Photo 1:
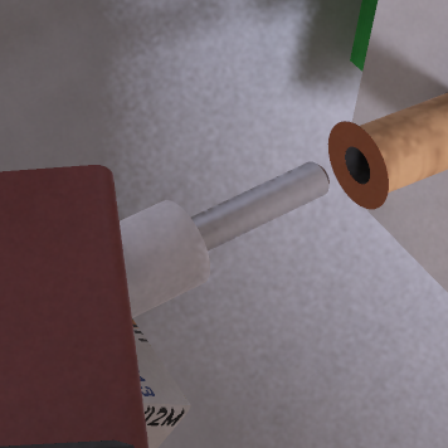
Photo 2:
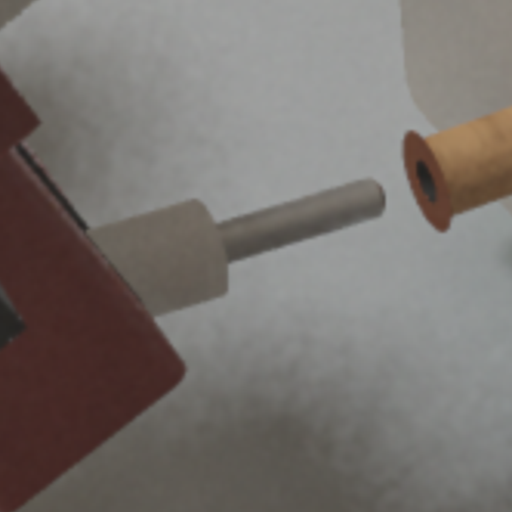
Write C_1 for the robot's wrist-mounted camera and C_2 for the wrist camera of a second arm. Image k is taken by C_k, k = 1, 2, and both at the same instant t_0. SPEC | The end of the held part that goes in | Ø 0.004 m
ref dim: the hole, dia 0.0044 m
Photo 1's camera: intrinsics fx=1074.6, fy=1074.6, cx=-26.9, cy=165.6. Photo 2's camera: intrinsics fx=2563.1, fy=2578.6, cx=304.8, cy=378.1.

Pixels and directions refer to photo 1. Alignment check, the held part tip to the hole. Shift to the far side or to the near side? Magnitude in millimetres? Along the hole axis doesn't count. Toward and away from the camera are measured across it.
0.4 mm to the far side
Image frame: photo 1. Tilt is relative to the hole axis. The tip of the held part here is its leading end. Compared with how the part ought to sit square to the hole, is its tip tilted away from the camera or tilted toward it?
Away from the camera
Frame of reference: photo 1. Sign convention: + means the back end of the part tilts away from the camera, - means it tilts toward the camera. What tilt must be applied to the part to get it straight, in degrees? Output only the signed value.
+2
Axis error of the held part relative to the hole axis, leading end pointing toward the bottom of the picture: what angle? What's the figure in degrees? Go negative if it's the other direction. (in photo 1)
-4
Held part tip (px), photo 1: (320, 176)
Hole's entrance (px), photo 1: (357, 165)
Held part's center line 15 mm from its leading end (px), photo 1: (206, 230)
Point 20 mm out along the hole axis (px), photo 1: (199, 225)
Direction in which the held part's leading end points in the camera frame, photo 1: [0.89, -0.38, 0.26]
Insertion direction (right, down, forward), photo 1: [0.92, -0.32, 0.22]
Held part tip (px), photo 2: (379, 195)
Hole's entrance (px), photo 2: (426, 181)
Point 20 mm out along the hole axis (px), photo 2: (237, 250)
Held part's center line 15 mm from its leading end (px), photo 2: (237, 238)
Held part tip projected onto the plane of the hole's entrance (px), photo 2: (424, 179)
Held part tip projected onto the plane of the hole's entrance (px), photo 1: (358, 162)
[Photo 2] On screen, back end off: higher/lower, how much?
Higher, 3°
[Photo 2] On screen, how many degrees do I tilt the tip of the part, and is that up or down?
3°, up
